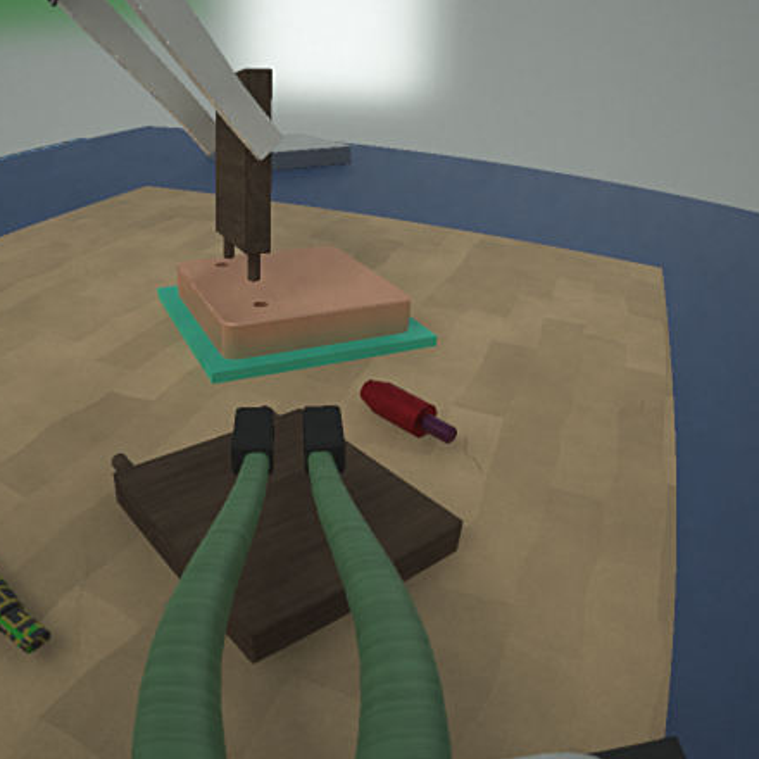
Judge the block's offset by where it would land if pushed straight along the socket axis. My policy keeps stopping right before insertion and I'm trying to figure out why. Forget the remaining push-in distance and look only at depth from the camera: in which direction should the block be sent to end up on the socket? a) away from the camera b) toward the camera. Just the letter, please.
b
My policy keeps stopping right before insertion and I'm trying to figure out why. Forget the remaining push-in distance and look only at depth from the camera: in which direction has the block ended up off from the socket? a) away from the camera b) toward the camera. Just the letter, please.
a
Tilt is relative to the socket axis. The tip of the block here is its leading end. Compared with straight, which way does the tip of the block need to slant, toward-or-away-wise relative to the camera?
Away from the camera
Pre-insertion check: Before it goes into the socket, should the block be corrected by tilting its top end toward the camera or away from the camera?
Its top end should be tilted 8° toward the camera.
